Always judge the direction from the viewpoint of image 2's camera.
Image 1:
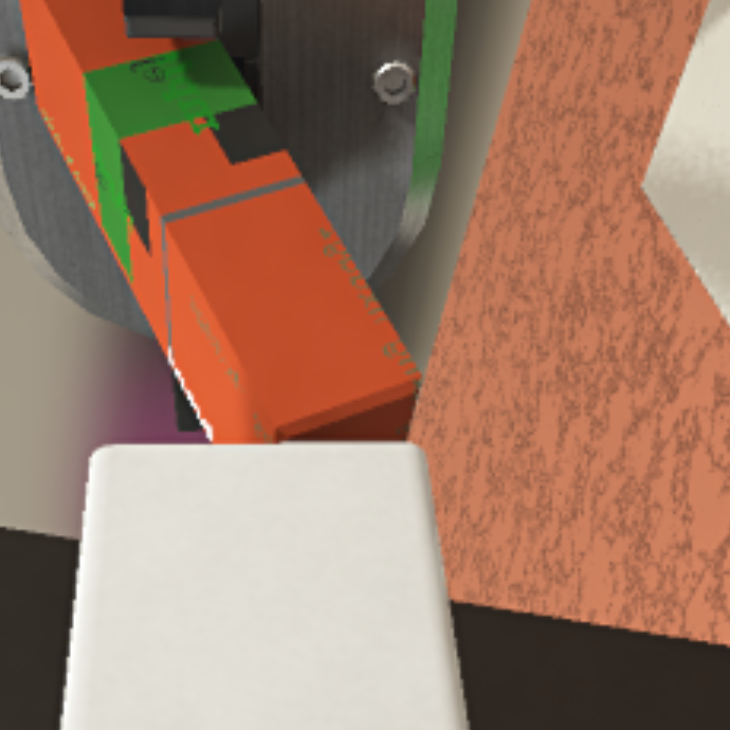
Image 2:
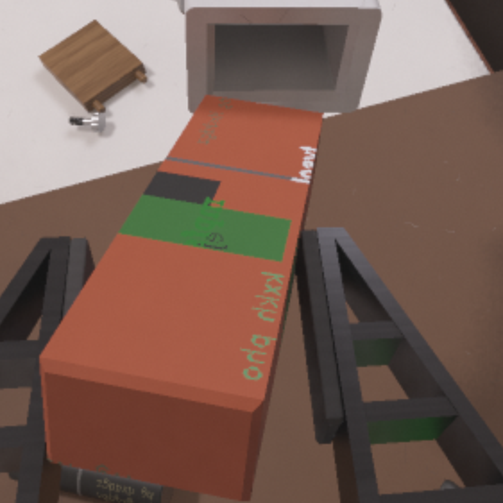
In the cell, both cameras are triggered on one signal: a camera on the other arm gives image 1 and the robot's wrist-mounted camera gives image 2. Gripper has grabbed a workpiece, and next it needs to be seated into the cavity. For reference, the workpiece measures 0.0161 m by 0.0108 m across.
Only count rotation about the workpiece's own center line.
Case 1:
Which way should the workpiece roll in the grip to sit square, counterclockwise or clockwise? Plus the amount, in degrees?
4° counterclockwise
